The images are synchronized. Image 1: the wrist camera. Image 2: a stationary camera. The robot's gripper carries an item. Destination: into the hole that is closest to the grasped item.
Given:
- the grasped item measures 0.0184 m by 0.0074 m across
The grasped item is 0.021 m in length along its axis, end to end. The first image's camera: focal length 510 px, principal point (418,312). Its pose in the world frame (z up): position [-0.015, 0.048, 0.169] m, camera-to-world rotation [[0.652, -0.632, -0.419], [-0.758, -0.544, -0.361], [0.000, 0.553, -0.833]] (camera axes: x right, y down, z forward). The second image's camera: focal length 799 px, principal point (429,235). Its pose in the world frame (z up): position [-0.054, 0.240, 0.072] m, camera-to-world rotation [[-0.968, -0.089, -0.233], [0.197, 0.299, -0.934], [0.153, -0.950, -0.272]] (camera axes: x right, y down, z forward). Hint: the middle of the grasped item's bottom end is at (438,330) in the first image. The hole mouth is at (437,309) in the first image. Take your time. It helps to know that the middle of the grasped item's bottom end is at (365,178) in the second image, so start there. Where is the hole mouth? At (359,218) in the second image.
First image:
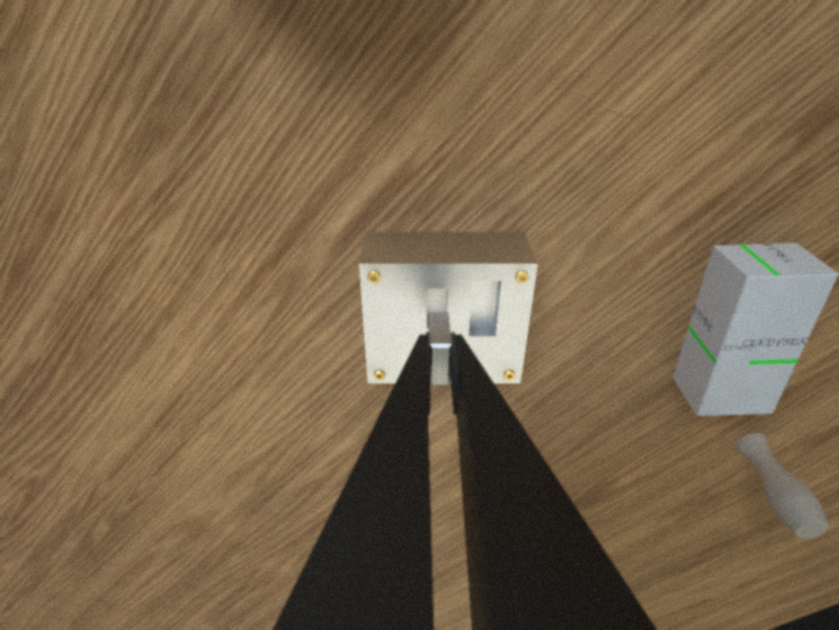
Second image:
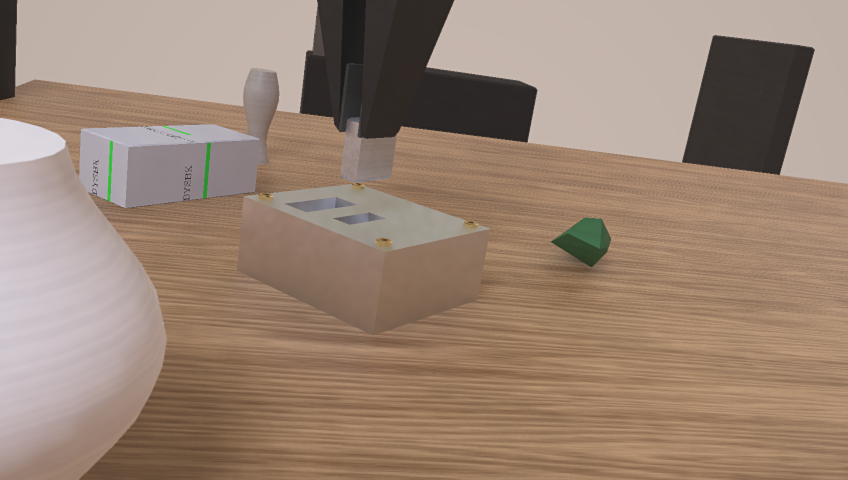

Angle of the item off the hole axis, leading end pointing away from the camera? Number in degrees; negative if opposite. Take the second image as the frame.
0
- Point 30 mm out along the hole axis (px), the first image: (439,355)
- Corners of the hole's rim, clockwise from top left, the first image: (427,289), (448,289), (446,328), (426,328)
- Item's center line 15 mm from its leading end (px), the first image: (439,355)
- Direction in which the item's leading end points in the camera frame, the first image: [0.00, -0.55, 0.84]
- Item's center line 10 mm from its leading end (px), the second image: (369,150)
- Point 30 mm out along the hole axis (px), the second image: (371,135)
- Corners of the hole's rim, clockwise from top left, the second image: (332,218), (369,212), (386,218), (349,224)
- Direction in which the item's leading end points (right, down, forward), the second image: [-0.15, 0.95, 0.27]
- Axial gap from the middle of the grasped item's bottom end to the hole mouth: 14.5 mm
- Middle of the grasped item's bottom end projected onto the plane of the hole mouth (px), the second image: (360,218)
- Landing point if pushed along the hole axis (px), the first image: (437,309)
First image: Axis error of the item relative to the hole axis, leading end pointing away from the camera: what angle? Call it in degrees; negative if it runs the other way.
0
